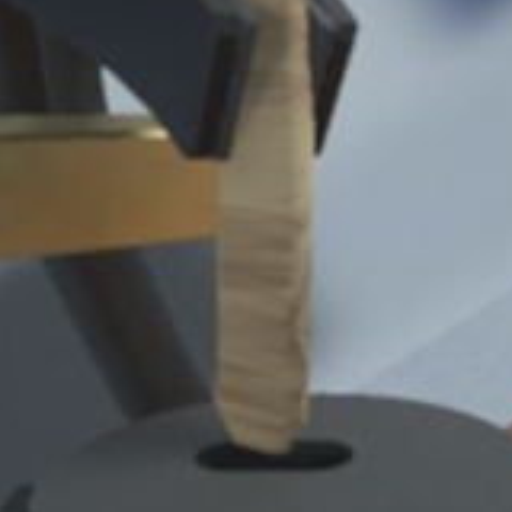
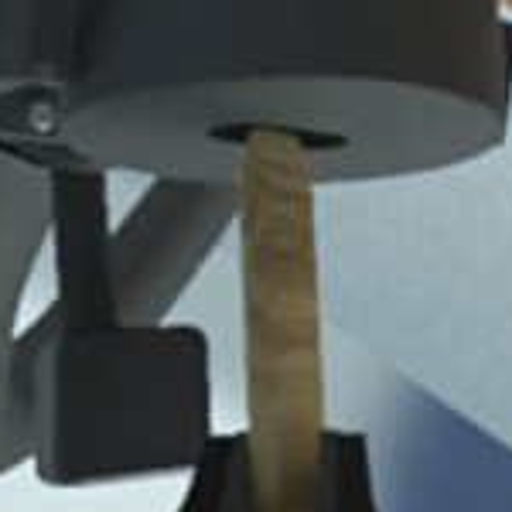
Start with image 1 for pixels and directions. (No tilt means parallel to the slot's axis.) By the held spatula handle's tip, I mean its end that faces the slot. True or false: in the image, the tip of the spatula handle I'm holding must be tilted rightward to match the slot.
True
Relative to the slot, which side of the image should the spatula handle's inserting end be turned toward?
Right
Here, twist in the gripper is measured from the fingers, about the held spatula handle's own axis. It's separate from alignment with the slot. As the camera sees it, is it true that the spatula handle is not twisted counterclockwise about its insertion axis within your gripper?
No
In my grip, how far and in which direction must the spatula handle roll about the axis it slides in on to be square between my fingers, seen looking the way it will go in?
26° clockwise
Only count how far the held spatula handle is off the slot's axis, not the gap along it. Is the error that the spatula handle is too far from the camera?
Yes
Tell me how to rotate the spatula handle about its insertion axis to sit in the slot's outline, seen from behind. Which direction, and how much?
Counterclockwise, 29 degrees
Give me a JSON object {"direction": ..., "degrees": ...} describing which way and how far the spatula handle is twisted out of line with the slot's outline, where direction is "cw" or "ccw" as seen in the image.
{"direction": "cw", "degrees": 29}
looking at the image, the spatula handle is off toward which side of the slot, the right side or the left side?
the left side
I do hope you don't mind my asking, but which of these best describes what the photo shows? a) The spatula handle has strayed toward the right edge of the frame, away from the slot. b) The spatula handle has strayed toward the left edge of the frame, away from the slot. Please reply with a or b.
b
